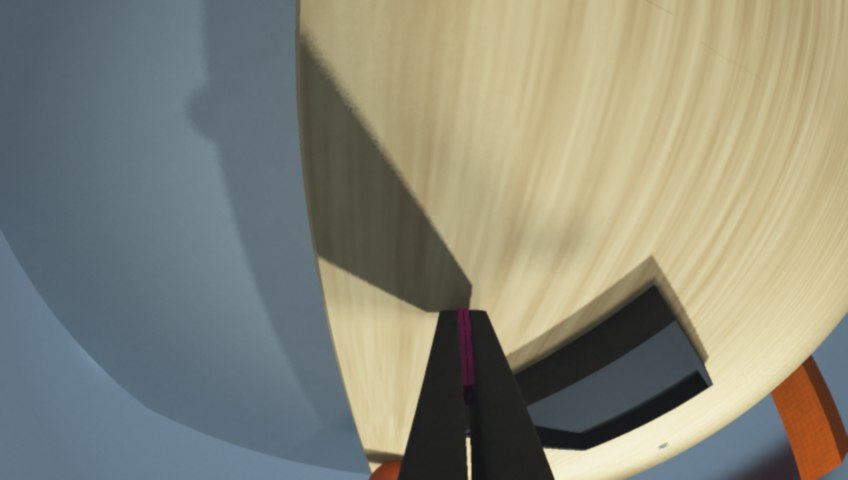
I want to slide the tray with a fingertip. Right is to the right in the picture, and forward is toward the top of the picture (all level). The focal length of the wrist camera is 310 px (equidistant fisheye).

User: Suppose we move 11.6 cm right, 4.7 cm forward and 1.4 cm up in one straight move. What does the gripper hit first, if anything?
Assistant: Nothing
